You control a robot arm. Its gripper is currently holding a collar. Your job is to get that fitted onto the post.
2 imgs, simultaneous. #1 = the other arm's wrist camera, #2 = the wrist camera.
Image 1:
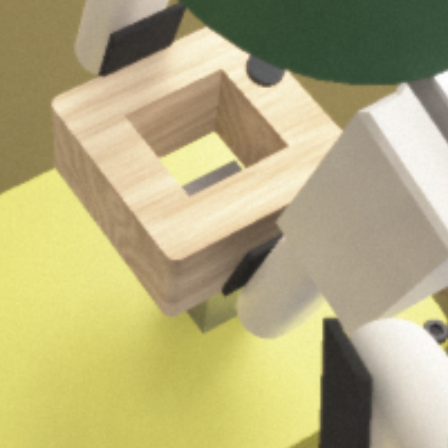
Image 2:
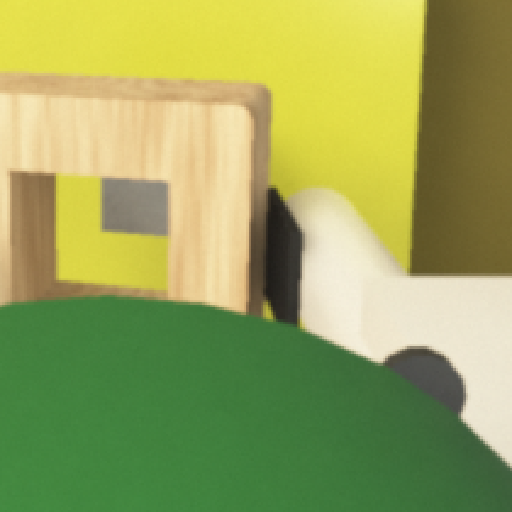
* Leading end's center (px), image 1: (199, 192)
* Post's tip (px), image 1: (225, 200)
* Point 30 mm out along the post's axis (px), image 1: (237, 105)
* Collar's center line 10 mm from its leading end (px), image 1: (202, 162)
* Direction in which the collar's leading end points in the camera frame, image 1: [-0.01, 0.56, 0.83]
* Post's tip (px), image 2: (148, 187)
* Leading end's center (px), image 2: (125, 217)
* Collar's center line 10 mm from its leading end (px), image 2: (107, 235)
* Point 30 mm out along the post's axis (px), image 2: (92, 244)
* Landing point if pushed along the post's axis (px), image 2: (129, 213)
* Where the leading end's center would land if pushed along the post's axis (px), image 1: (198, 199)

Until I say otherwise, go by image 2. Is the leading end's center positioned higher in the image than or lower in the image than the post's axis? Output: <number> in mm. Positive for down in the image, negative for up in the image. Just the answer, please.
+4.3

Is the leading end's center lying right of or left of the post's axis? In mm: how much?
3.1 mm left

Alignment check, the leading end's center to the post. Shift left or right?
Right
